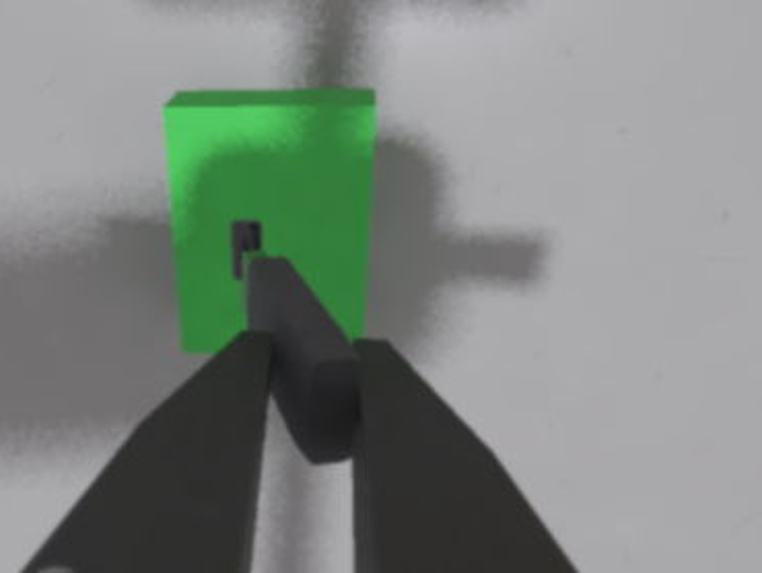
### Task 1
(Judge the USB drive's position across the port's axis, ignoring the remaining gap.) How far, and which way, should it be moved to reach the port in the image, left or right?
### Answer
3 mm left
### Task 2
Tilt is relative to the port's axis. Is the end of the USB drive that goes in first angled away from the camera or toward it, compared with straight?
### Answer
away
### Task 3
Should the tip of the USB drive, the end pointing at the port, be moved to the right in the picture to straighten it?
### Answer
Yes
